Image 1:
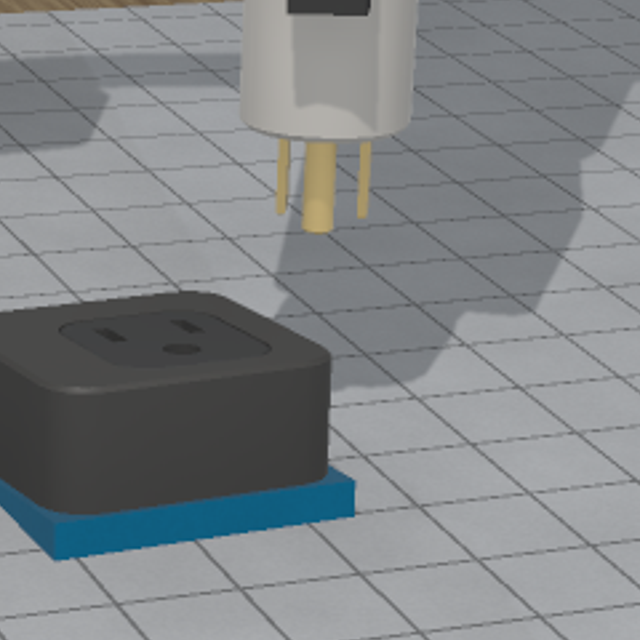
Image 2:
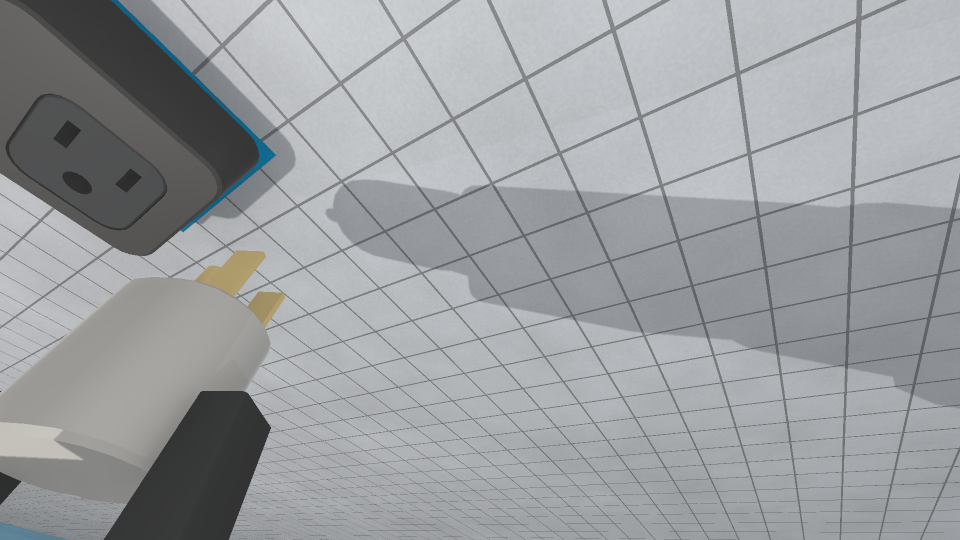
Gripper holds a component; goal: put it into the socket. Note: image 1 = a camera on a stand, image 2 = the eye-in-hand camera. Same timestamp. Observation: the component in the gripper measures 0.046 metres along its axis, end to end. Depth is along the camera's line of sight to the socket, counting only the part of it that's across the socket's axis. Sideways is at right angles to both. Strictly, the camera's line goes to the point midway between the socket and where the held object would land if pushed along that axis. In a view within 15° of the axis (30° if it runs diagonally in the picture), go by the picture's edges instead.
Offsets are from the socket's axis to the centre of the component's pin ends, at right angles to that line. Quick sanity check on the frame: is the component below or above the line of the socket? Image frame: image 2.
Below
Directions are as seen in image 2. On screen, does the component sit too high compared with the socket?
No
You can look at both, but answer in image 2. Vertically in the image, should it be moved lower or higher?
Higher
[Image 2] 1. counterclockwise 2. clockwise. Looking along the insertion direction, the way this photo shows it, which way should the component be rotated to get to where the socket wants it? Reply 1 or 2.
1
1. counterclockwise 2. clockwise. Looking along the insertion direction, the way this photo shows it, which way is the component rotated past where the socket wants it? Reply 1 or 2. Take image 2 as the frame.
2
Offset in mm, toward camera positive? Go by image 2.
16.9 mm
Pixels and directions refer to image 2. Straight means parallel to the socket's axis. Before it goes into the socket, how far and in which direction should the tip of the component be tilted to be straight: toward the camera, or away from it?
2° away from the camera
